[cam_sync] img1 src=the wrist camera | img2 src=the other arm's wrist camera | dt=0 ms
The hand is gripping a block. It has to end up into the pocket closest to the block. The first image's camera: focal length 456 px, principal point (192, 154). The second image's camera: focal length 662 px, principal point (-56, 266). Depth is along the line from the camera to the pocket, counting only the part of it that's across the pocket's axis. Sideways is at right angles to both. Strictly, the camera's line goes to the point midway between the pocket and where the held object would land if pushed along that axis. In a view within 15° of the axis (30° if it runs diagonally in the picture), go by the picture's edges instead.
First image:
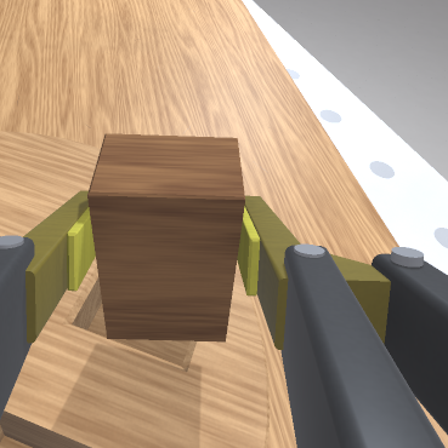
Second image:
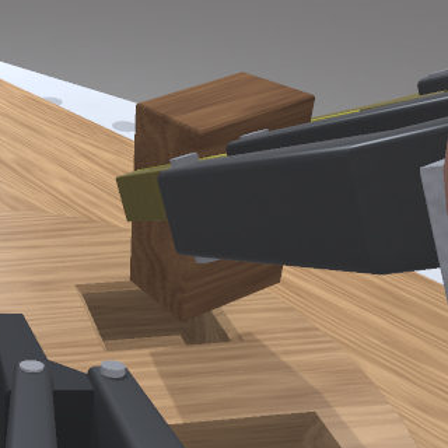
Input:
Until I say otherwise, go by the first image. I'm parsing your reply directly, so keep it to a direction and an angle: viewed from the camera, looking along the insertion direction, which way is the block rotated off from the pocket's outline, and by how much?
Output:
counterclockwise 17°

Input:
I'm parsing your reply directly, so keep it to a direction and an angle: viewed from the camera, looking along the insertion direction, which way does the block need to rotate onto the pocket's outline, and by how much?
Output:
clockwise 17°

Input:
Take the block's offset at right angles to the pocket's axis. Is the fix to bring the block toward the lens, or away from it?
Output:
Away from the lens, 7 mm.

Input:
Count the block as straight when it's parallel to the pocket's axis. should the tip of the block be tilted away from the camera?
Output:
yes

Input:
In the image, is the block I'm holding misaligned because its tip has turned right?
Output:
Yes

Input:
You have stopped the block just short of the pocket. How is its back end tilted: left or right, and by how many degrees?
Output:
Left, 6°

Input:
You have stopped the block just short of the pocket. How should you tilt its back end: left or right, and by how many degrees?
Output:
Right, 6°

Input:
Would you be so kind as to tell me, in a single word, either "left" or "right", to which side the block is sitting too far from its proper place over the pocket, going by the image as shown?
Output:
right

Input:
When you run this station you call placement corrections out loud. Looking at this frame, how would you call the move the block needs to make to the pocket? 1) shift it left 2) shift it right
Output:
1

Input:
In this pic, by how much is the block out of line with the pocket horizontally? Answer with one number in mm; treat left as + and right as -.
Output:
-8 mm
